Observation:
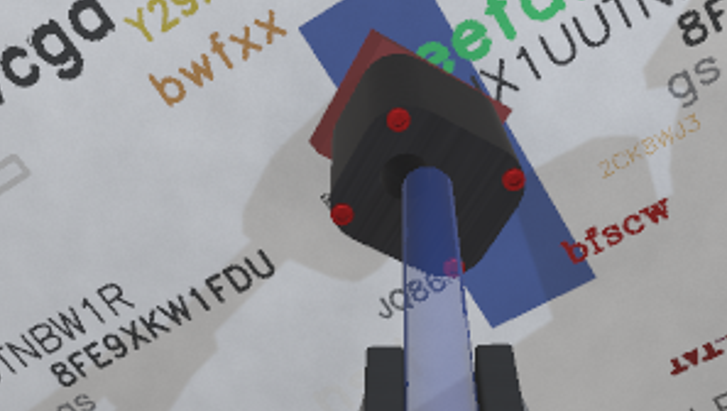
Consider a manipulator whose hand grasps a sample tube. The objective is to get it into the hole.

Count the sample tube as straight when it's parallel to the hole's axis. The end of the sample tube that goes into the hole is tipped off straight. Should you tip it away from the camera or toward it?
away
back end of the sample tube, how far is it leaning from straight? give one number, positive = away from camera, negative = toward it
+3.3°
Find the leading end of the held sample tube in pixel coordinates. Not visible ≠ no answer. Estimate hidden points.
(427, 187)
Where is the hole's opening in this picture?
(405, 176)
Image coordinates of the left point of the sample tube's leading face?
(404, 190)
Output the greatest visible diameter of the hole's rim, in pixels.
51 px
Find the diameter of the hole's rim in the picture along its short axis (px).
46 px
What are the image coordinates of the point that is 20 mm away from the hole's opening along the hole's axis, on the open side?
(410, 211)
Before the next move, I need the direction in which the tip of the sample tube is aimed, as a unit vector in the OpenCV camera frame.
[0.00, -0.51, 0.86]
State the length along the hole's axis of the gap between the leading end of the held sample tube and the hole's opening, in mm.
7.7 mm
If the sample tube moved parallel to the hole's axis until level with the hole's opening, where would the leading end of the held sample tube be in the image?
(424, 174)
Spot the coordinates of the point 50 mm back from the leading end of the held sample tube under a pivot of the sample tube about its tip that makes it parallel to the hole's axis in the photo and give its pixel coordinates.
(448, 295)
